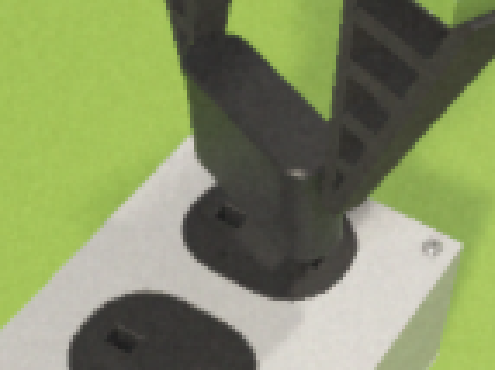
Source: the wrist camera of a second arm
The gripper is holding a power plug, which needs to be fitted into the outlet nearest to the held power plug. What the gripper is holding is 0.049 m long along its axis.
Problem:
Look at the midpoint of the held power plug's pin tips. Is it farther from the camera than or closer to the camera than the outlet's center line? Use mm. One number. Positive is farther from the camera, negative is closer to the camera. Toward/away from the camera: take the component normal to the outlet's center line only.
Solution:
0
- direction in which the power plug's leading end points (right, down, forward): [0.04, 0.56, 0.83]
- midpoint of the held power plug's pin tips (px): (269,230)
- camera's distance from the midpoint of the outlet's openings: 31.5 cm
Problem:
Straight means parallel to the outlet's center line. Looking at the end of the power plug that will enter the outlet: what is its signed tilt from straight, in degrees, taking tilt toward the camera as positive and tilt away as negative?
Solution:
-7°
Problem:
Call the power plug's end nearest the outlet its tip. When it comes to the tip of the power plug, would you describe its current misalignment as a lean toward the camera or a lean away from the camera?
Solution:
Away
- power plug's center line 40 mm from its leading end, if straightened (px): (276,110)
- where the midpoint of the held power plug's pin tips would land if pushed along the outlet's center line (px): (269,235)
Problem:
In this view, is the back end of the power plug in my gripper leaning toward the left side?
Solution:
Yes
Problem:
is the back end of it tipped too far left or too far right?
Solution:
left
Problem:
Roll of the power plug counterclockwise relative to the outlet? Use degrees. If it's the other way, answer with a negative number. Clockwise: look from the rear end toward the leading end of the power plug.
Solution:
-21
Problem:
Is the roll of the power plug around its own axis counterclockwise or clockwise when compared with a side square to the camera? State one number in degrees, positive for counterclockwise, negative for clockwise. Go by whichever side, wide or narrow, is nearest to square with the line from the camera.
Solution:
34
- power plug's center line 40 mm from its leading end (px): (262,127)
